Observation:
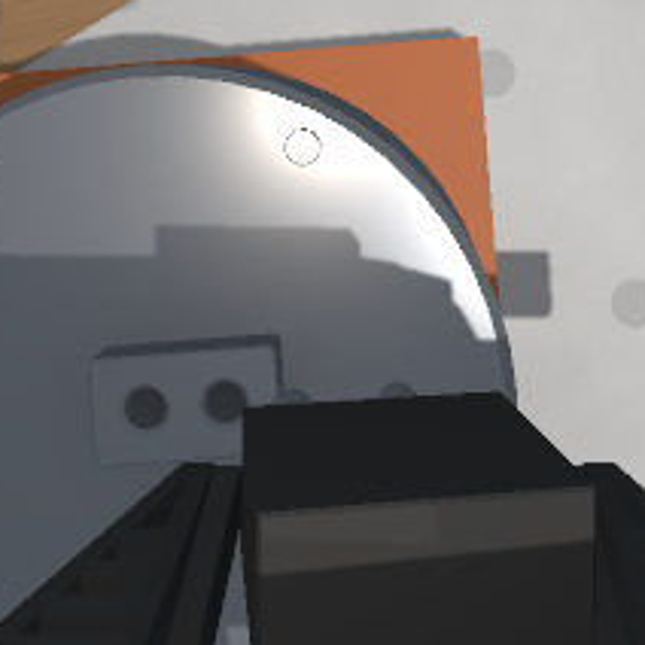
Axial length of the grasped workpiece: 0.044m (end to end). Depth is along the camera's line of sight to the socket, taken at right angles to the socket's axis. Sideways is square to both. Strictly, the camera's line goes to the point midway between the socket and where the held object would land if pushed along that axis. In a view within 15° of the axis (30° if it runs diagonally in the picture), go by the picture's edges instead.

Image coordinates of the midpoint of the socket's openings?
(184, 407)
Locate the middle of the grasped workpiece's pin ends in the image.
(344, 405)
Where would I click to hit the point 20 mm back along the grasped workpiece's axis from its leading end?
(375, 470)
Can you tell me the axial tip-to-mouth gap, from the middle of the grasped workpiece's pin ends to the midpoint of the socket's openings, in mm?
37.7
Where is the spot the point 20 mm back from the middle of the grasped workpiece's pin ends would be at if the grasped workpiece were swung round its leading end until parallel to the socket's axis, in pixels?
(333, 474)
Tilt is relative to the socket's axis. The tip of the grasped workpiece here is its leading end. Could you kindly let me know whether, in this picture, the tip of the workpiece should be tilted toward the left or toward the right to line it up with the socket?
The tip should be tilted toward the right.
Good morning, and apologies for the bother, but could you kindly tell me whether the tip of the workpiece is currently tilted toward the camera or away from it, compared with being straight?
Away
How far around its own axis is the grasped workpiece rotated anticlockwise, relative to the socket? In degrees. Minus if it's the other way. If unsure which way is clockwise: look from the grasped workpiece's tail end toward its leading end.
-4
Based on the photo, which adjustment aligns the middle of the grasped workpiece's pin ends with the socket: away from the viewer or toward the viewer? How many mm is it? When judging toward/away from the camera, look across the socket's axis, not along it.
21.6 mm away
